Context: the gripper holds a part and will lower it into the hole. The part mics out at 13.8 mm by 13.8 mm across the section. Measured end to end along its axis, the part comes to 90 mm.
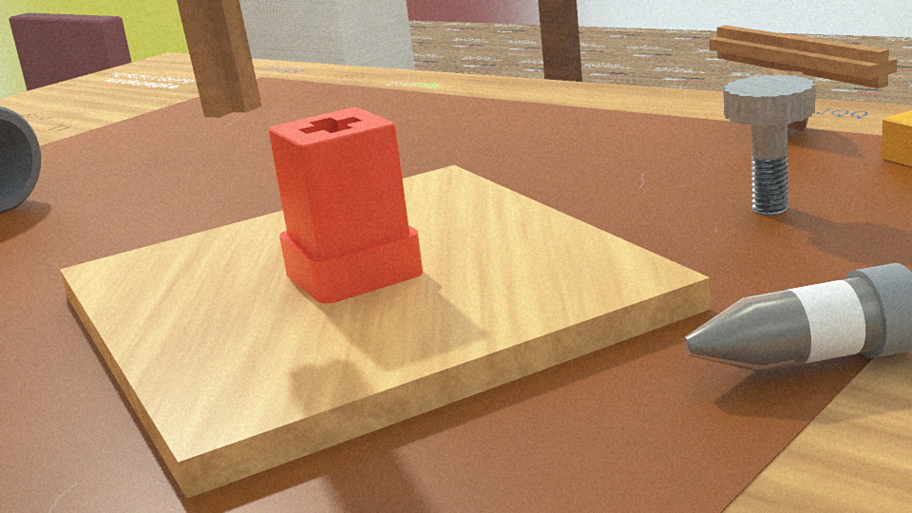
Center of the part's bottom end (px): (233, 108)
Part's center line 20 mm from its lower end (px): (213, 24)
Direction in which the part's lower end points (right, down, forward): [0.14, 0.92, 0.37]
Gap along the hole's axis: 7.9 mm
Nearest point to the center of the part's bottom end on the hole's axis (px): (325, 93)
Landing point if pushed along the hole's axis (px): (239, 141)
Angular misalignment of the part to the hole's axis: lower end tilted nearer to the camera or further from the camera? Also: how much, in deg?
Further, 0.3°
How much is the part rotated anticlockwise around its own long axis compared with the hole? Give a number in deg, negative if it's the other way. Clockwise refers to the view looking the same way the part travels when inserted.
+27.4
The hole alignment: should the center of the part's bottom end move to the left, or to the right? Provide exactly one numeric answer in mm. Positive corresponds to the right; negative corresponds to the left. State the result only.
+22.1
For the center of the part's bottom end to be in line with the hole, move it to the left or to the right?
Right
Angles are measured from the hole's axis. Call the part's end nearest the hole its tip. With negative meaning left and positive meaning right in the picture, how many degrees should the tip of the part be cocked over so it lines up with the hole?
-2.0°
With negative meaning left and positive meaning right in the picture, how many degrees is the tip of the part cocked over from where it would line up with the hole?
2.0°
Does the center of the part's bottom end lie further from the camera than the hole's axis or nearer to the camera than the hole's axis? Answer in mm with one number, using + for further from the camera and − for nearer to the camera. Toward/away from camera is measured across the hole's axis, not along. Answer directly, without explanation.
-1.7
